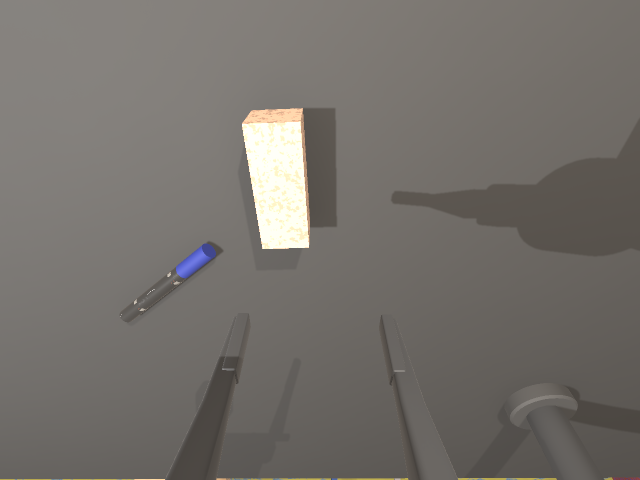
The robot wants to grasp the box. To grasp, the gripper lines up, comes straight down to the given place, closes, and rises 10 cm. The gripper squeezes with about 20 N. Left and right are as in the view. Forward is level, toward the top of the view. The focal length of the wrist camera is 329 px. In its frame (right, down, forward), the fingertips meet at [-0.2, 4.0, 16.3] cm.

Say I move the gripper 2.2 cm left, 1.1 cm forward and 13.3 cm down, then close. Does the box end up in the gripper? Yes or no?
Yes
